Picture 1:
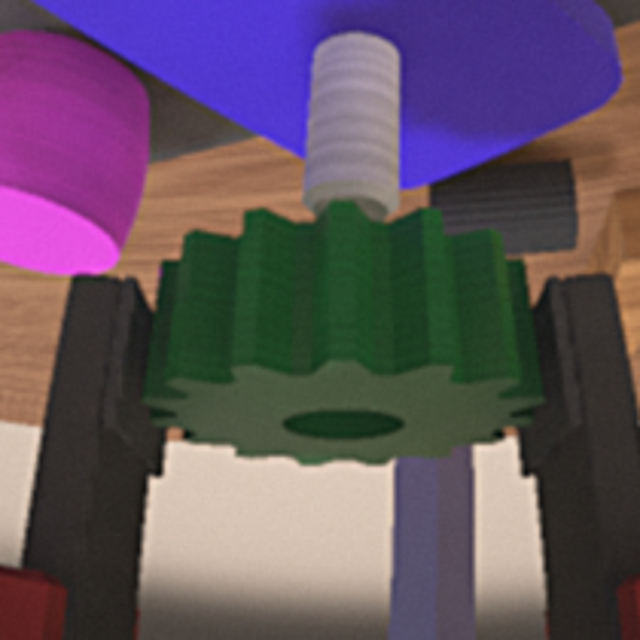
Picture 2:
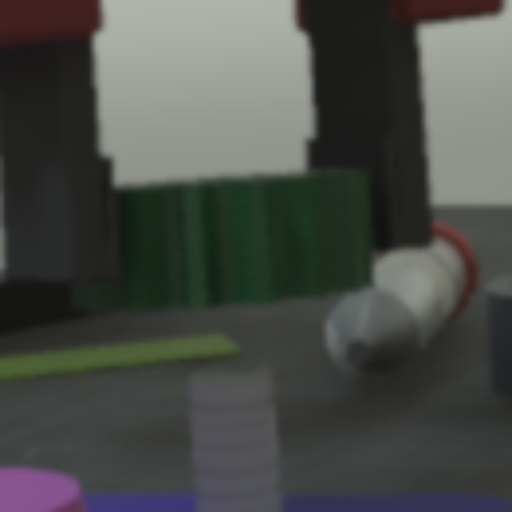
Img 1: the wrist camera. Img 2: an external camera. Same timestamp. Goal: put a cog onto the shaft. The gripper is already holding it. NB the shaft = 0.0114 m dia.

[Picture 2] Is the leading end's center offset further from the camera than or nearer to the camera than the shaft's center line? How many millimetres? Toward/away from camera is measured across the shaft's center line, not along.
nearer, 1.0 mm

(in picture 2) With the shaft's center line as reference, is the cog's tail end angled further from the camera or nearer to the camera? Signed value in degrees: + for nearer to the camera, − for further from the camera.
-5

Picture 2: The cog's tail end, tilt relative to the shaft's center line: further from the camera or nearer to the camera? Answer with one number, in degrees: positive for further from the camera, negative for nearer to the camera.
5
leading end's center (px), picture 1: (343, 292)
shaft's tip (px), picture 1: (350, 211)
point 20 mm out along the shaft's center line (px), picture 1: (342, 375)
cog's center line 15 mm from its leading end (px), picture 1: (343, 418)
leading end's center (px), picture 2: (225, 296)
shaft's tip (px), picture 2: (229, 368)
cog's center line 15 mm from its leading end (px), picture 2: (218, 185)
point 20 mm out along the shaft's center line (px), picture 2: (219, 221)
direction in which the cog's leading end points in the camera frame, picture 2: [0.07, 0.99, -0.08]
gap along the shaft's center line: 9.9 mm
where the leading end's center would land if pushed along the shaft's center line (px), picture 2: (230, 369)
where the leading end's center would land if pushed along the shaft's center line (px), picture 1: (346, 215)
